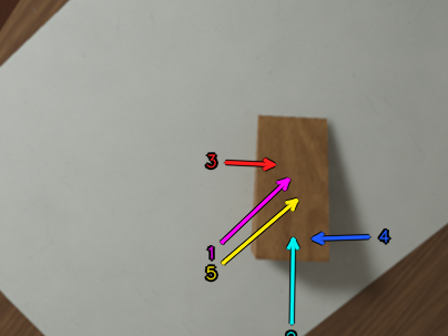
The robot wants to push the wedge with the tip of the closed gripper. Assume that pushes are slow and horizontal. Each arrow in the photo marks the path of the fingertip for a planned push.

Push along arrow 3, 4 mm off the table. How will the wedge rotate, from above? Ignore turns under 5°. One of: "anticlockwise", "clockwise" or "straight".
clockwise
